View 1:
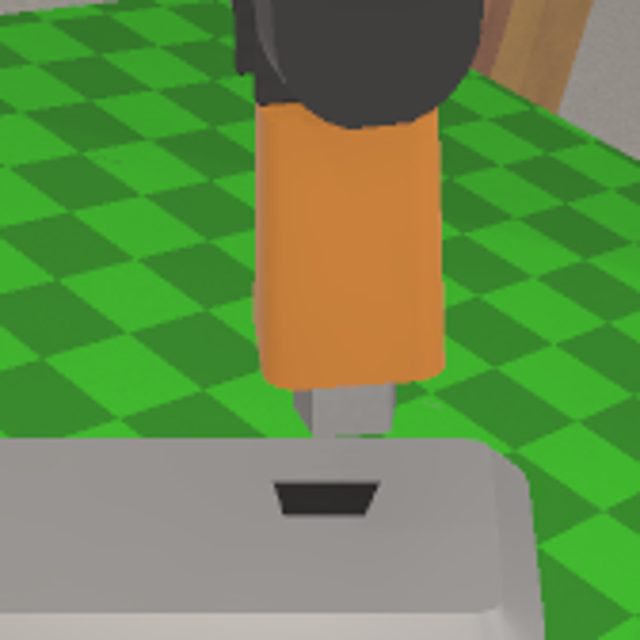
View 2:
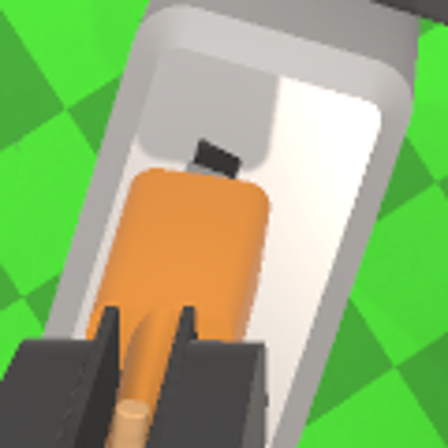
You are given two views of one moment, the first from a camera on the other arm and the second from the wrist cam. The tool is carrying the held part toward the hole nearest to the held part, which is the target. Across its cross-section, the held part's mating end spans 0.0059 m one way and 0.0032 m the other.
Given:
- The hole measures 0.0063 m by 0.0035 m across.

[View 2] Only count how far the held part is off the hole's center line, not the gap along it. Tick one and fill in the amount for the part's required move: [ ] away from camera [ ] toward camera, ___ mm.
Away from camera, 1.4 mm

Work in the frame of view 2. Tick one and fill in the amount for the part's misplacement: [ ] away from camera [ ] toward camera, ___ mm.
Toward camera, 1.4 mm

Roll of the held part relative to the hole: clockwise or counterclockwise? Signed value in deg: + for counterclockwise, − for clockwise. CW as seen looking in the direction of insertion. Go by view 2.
8

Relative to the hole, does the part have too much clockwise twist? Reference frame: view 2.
No.
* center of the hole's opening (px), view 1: (325,498)
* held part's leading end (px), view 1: (348,421)
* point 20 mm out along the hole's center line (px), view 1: (321,177)
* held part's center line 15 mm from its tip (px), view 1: (345,178)
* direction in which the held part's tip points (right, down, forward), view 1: [0.00, 0.95, 0.30]
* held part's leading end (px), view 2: (204,199)
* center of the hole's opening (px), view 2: (211,180)
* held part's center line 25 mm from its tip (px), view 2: (140,425)
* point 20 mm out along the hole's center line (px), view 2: (166,343)
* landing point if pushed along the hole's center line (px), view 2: (214,164)
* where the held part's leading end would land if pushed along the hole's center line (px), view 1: (349,496)
